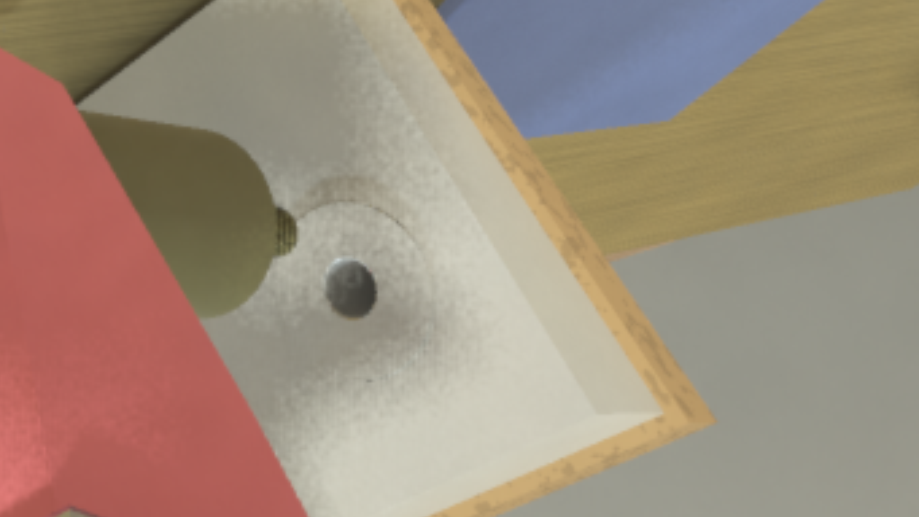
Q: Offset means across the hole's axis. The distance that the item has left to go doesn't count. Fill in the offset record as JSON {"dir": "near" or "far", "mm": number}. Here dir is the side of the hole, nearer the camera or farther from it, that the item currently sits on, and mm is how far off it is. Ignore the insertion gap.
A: {"dir": "far", "mm": 3.7}

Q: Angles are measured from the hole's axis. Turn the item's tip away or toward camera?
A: toward

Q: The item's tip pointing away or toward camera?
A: away

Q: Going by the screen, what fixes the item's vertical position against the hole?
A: Bring it lower

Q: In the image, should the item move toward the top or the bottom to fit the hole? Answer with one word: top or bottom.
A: bottom
